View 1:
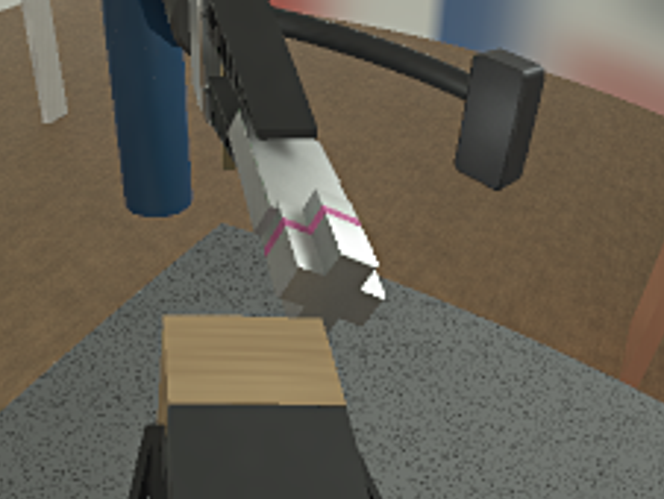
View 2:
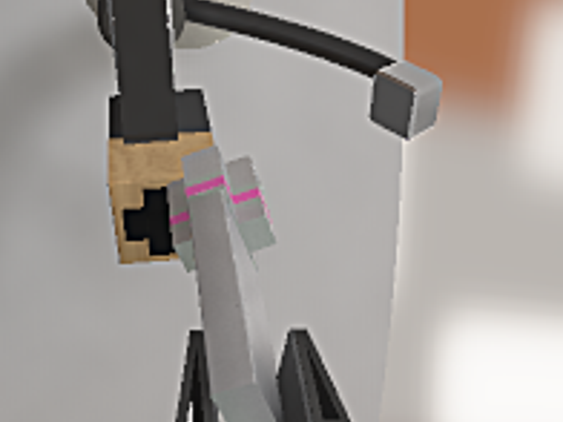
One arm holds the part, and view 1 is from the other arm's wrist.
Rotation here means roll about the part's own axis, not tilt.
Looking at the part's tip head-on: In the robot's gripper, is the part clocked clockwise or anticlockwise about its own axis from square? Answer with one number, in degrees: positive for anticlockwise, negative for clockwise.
-24.0

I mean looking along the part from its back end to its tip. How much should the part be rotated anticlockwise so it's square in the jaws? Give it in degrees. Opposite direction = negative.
-24.0

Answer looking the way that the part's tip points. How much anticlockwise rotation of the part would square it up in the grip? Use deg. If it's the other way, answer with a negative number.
-24.0

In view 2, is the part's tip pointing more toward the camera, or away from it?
away

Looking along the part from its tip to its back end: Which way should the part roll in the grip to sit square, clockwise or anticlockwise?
anticlockwise

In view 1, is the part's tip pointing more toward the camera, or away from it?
toward
